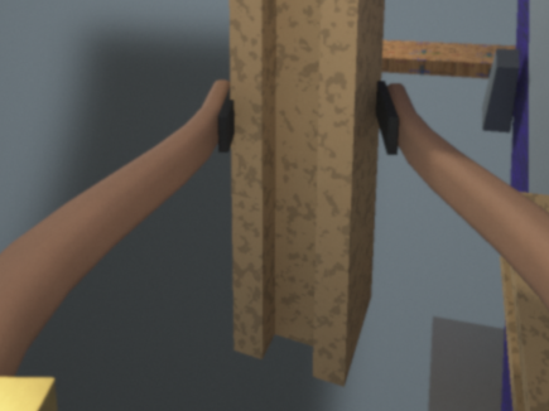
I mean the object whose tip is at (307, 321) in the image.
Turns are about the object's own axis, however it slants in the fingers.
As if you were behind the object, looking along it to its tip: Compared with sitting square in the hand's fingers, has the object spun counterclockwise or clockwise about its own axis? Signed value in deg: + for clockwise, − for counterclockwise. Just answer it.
+19
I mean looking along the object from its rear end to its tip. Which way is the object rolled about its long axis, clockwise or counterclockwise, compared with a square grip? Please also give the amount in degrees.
clockwise, 19 degrees
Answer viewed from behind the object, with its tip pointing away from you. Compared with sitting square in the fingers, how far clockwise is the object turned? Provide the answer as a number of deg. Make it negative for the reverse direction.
+19
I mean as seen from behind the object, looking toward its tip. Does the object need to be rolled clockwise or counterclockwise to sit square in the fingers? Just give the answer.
counterclockwise
